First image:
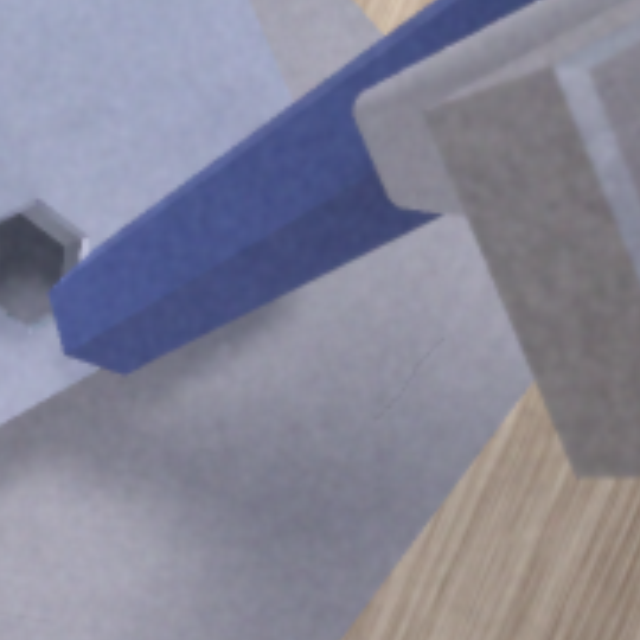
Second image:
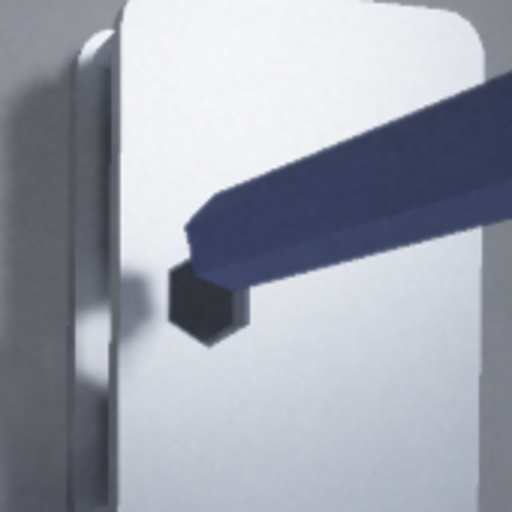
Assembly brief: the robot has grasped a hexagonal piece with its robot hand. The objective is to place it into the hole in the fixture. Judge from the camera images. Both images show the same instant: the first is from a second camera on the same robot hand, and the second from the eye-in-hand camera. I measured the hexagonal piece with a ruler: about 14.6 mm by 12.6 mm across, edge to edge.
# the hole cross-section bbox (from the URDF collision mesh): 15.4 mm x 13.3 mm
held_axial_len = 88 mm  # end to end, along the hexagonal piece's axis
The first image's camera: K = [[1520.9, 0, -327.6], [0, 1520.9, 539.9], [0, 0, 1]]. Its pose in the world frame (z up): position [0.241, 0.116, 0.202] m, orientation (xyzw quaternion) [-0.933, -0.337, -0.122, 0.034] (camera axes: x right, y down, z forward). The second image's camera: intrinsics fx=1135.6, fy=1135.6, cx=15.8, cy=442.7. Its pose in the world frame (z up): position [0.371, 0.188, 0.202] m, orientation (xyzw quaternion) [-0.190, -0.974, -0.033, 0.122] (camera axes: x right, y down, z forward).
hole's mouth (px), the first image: (34, 265)
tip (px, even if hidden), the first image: (105, 314)
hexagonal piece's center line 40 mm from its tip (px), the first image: (296, 197)
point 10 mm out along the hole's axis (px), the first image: (75, 252)
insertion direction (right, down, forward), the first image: [-0.25, -0.02, 0.97]
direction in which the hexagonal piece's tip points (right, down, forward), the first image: [-0.13, 0.10, 0.99]
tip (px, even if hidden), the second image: (221, 243)
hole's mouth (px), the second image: (209, 297)
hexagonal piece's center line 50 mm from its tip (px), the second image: (493, 152)
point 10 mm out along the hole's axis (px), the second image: (235, 290)
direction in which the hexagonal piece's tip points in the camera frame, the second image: [-0.41, 0.03, 0.91]
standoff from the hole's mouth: 19.6 mm
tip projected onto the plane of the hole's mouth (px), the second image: (170, 262)
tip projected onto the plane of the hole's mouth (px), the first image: (22, 334)
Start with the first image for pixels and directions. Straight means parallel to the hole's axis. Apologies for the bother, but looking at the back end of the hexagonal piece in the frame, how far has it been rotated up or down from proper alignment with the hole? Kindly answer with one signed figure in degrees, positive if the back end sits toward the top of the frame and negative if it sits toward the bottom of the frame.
+9°
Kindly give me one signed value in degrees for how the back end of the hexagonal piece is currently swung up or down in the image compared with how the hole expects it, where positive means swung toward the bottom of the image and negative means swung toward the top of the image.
-9°
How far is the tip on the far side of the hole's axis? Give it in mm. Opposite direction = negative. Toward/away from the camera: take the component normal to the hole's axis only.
-4.0
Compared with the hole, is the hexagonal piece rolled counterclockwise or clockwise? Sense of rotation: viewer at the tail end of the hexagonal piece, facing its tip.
counterclockwise
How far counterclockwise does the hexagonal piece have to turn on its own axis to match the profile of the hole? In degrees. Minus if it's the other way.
-14
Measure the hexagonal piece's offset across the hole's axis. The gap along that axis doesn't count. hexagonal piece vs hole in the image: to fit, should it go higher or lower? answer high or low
high
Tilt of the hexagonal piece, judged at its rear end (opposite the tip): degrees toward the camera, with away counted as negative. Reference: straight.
5°
